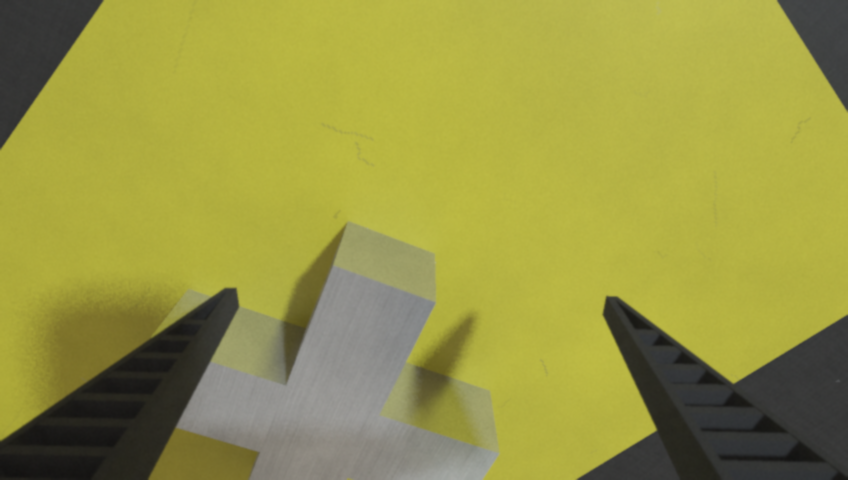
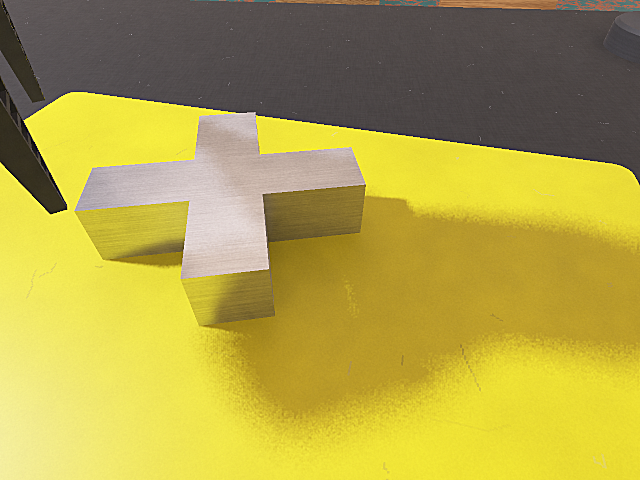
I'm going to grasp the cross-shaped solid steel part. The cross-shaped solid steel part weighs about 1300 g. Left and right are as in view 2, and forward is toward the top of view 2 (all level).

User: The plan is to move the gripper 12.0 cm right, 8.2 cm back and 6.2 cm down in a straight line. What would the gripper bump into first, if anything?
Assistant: The cross-shaped solid steel part
